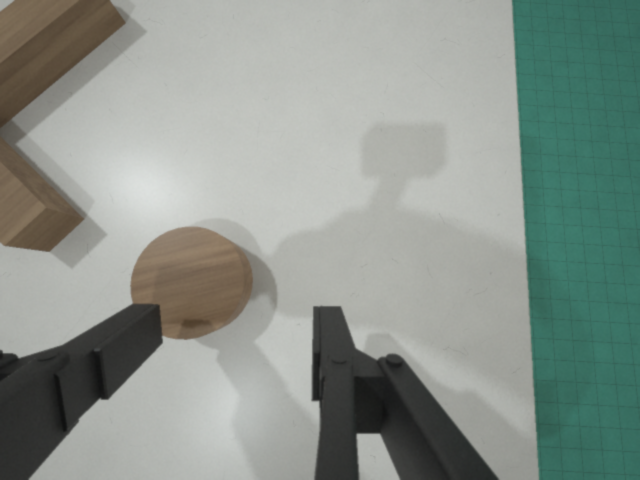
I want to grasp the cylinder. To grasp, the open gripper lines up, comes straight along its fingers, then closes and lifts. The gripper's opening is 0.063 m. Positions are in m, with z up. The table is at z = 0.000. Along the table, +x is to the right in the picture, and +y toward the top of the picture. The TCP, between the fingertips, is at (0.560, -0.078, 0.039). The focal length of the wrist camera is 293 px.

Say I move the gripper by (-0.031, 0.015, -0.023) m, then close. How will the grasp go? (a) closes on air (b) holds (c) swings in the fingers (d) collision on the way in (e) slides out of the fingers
b
